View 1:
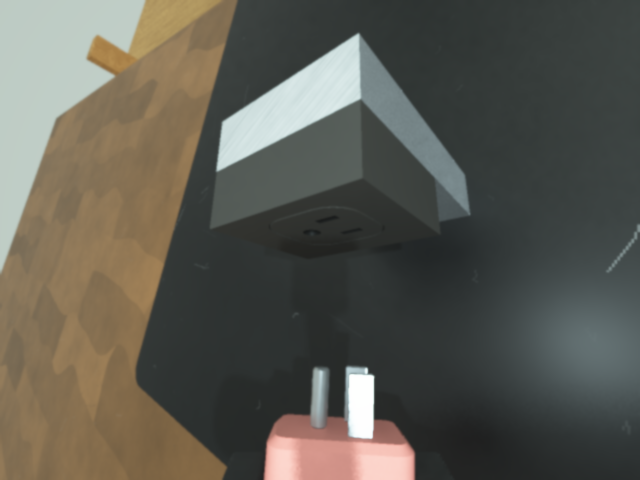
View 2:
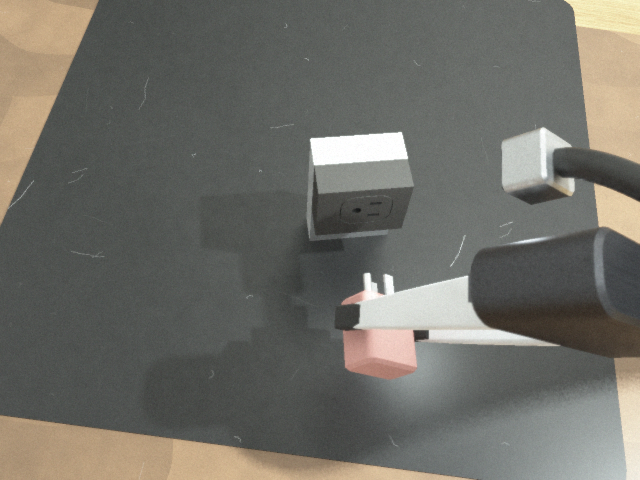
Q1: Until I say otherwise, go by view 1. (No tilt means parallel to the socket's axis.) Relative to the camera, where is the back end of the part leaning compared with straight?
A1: Away from the camera
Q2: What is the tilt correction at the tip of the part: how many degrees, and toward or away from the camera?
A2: 5° away from the camera
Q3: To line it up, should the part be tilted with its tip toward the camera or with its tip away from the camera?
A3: Tilt it 5° with its tip away from the camera.
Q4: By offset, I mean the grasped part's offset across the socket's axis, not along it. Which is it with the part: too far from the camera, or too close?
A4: Too far from the camera, 7.8 mm.
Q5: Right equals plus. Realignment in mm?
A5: -4.6 mm
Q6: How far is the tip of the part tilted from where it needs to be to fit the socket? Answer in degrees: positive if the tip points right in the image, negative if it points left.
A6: +3°
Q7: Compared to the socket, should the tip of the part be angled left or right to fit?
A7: Left.
